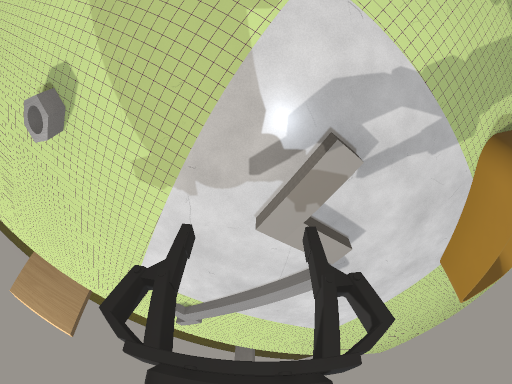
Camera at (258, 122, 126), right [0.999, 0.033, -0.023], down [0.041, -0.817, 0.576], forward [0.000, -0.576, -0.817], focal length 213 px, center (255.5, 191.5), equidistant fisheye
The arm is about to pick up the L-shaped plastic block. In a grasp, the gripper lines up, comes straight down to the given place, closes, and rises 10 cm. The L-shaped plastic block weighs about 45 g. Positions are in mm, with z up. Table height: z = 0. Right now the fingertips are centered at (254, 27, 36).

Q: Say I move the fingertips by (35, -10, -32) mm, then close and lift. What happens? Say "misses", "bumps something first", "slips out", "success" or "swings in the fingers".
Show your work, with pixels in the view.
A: Open fingertips: (250, 213) and (337, 213)
Their height above the table: 3 mm
Way in: clear.
The fingers overlap it by 10 mm from their tips.
Width at the pads: 34 mm
Once gripped, the pads press on it about 25° from head-on.
Weight: about 45 g
Center of mass: (311, 215), 19 mm horizontally from the middle of where it's gripped
The pads can hold that.
Answer: success
